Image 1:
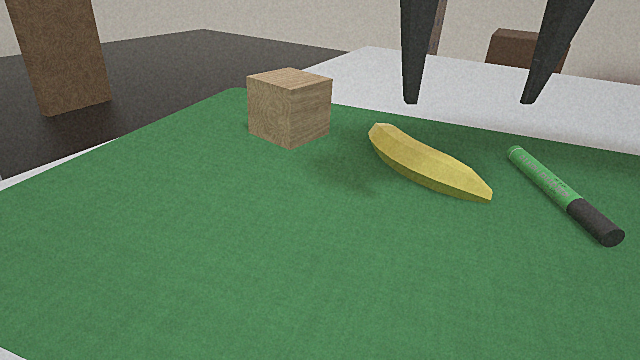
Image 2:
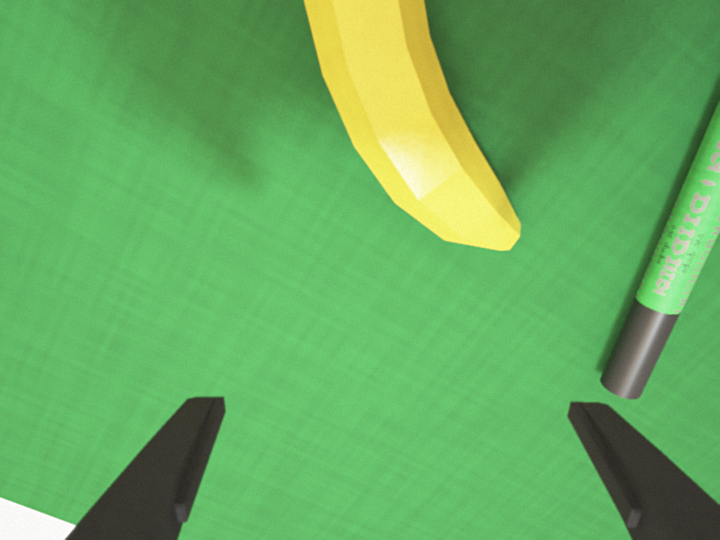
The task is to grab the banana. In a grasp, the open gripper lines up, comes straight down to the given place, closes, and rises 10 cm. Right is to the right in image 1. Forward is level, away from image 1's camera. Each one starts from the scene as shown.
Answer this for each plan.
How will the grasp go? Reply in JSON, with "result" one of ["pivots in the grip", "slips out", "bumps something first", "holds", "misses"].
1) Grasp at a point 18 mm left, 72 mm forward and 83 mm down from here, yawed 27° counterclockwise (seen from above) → {"result": "holds"}
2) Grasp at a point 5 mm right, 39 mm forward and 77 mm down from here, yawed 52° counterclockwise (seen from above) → {"result": "holds"}
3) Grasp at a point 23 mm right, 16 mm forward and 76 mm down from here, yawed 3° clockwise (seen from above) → {"result": "slips out"}
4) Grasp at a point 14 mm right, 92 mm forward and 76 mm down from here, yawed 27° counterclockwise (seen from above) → {"result": "bumps something first"}
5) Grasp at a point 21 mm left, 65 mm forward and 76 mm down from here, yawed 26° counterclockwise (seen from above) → {"result": "holds"}
